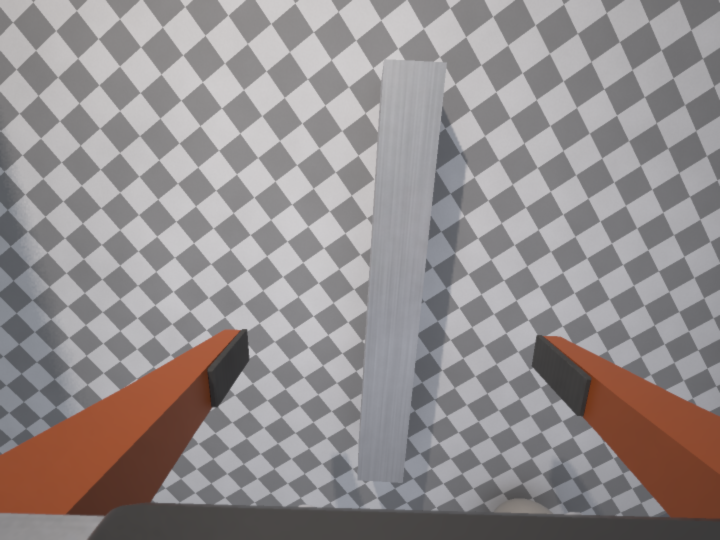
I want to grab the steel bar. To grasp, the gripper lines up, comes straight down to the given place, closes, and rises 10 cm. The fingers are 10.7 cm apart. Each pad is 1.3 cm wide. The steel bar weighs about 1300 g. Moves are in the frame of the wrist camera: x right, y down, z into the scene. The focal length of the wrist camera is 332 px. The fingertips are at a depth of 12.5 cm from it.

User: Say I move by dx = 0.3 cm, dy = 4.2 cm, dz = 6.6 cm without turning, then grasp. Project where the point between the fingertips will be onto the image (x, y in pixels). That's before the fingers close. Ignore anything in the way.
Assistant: (385, 394)

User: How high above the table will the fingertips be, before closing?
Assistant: 1.4 cm

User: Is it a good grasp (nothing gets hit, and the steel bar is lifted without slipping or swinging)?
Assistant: No
